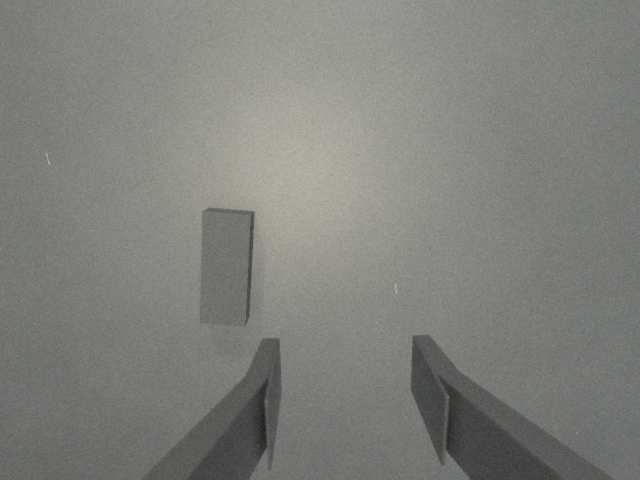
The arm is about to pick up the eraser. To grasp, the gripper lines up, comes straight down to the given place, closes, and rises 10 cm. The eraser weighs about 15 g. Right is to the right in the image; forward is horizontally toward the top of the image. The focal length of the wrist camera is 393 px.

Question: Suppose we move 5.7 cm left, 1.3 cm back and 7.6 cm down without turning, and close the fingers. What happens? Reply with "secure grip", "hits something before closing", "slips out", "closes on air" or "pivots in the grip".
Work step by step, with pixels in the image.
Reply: Open fingertips: [188, 313] and [273, 311]
Their height above the table: 0.6 cm
Way in: clear.
The fingers overlap it by 0.7 cm from their tips.
Width at the pads: 2.4 cm
Once gripped, the pads press on it head-on.
Weight: about 15 g
Center of mass: [227, 267], 2.4 cm horizontally from the middle of where it's gripped
The pads can hold that.
Answer: secure grip
